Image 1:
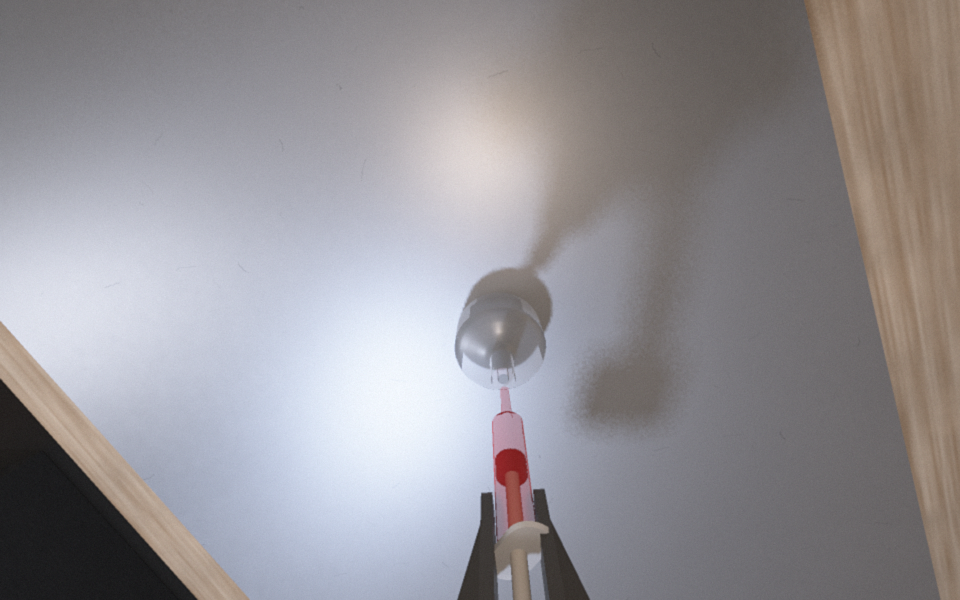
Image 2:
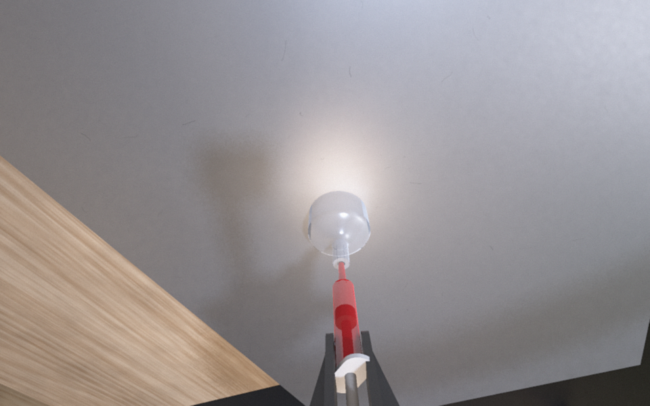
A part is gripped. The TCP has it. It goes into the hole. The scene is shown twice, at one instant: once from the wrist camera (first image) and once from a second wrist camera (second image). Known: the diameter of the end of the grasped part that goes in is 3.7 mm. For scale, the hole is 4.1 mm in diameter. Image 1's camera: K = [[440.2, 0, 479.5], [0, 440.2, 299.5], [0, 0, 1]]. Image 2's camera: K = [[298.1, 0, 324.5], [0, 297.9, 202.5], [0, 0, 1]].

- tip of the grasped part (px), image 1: [504, 389]
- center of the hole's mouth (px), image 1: [503, 379]
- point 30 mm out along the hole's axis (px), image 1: [508, 427]
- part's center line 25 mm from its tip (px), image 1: [508, 440]
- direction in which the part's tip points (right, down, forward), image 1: [0.00, -0.44, 0.90]
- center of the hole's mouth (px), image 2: [341, 263]
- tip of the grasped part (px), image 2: [341, 264]
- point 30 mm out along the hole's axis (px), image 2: [344, 311]
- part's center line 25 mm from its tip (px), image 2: [344, 298]
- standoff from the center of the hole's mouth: 3 mm
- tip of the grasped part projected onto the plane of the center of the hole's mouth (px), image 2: [340, 260]
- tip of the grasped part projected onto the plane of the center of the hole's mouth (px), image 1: [504, 385]
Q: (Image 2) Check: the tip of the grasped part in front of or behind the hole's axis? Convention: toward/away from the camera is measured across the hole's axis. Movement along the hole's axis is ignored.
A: in front
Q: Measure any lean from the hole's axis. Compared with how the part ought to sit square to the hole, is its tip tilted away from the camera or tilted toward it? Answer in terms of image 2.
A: Away from the camera
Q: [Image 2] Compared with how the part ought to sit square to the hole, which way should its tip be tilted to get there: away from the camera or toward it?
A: Toward it
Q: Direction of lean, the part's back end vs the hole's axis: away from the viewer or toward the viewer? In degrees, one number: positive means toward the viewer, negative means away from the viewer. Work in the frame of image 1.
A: -8
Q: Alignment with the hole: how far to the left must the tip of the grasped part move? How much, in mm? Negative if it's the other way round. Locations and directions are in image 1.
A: 0
